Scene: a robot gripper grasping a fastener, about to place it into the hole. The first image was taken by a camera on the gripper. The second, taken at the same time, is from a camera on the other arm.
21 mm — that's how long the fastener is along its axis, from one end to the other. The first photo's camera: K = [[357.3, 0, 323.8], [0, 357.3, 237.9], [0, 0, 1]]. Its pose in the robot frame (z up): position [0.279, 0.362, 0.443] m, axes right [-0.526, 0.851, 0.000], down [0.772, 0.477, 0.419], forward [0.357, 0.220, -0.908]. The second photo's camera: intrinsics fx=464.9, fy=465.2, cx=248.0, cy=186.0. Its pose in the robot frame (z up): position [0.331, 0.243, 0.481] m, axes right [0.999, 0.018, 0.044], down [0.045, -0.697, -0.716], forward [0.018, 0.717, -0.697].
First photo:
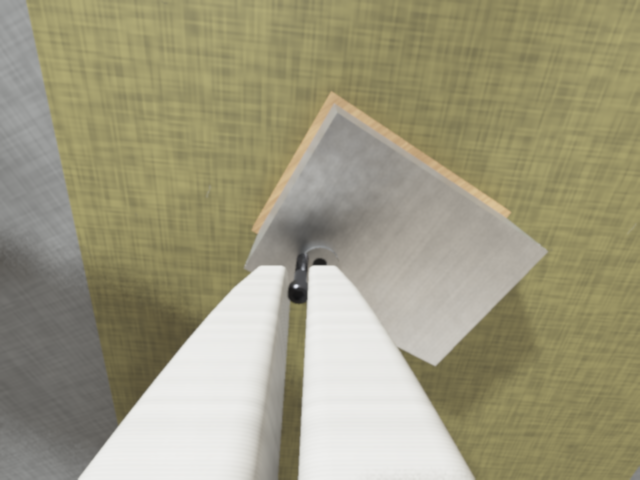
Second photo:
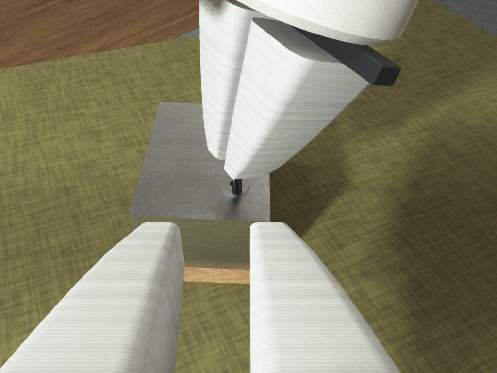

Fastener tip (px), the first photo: (302, 258)
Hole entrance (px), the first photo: (319, 264)
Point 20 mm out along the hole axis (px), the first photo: (319, 299)
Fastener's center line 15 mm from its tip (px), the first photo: (299, 282)
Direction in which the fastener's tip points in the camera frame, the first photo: [0.00, -0.42, 0.91]
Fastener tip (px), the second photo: (237, 192)
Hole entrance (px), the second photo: (235, 183)
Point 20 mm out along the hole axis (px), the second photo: (236, 148)
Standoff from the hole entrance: 0.2 mm
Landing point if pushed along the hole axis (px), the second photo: (237, 193)
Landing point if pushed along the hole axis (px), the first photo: (302, 258)
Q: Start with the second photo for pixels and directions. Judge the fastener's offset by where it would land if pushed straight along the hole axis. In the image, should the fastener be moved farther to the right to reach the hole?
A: No
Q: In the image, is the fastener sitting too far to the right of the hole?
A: Yes
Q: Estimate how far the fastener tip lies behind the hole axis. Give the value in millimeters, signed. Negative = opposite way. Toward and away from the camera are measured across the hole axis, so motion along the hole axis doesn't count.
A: -5.9
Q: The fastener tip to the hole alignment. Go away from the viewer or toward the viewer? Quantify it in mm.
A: 5.9 mm away
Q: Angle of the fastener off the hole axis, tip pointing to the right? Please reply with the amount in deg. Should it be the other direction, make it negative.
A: 0.0
